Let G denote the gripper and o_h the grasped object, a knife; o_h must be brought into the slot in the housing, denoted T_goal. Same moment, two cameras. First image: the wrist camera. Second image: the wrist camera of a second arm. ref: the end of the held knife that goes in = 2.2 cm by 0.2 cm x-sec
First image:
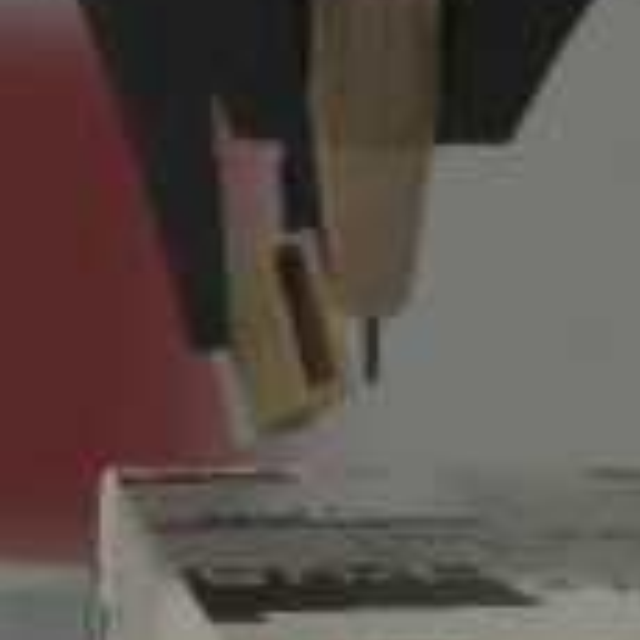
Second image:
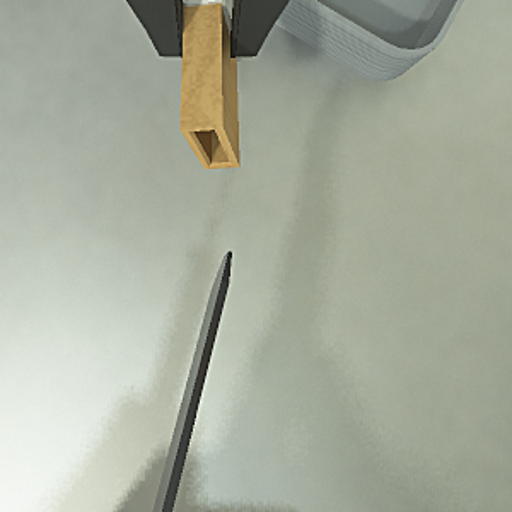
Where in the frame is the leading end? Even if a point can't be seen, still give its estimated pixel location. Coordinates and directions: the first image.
(371, 324)
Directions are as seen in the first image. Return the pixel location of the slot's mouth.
(307, 316)
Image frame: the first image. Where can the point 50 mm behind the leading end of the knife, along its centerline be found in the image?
(372, 263)
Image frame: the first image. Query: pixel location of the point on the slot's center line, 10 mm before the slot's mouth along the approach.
(320, 306)
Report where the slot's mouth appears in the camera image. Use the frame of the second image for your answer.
(212, 150)
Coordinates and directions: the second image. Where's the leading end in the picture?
(227, 254)
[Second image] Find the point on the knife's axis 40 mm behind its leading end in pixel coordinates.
(180, 437)
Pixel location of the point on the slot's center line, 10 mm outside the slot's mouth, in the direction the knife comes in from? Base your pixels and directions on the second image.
(212, 186)
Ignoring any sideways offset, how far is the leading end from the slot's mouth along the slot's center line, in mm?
26.1 mm
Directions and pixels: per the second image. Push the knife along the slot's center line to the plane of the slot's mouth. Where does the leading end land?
(226, 158)
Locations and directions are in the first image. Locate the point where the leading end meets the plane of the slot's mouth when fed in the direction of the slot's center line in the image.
(331, 350)
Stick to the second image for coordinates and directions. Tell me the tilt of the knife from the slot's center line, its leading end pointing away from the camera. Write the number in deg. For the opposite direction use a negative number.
1
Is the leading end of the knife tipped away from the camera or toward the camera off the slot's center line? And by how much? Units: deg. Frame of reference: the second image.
Away, 1 deg
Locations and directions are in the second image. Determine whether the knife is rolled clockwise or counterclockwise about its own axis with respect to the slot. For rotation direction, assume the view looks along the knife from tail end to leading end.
Clockwise
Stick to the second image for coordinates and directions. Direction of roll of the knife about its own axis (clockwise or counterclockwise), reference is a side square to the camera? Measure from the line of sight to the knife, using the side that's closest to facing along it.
Clockwise
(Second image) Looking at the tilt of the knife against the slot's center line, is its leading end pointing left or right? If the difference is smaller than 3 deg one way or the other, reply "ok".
Right
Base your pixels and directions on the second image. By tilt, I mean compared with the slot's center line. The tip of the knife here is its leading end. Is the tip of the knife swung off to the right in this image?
Yes.
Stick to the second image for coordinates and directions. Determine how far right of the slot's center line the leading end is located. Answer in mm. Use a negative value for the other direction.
3.8
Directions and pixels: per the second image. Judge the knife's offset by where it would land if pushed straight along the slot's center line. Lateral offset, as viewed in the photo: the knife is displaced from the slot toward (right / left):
Right
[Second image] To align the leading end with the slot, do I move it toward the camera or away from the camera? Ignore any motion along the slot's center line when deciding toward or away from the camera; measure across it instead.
Toward
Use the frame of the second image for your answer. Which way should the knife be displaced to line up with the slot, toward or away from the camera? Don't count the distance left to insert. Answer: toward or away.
toward
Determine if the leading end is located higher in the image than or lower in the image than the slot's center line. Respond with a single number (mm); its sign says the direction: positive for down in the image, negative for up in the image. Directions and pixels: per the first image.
5.9
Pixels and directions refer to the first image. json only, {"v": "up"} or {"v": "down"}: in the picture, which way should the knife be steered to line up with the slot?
{"v": "up"}
